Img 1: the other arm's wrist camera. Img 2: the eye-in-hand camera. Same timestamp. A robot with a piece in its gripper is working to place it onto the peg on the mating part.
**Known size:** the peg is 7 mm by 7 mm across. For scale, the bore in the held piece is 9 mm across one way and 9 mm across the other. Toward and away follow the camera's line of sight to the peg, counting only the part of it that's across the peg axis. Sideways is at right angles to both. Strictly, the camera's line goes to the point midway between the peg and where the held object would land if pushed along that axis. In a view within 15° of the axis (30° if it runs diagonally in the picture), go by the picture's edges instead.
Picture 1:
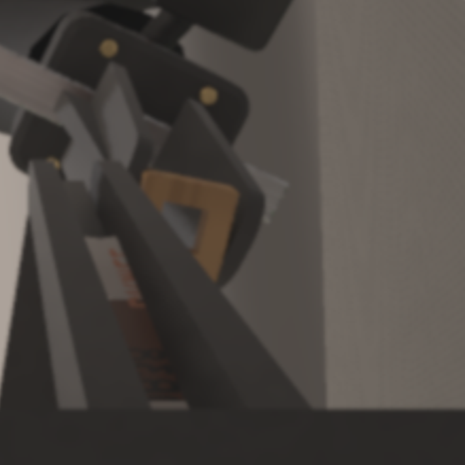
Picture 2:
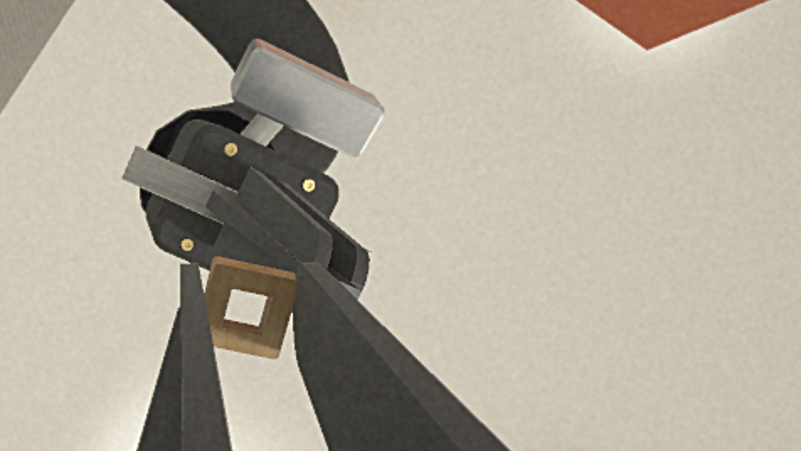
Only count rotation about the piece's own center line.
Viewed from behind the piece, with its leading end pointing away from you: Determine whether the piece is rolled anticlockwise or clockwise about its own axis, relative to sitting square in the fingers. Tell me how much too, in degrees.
Clockwise, 13°
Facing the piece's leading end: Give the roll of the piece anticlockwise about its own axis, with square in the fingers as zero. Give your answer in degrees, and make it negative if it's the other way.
13
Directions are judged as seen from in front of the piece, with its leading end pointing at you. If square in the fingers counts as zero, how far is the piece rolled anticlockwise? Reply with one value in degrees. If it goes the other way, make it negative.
13
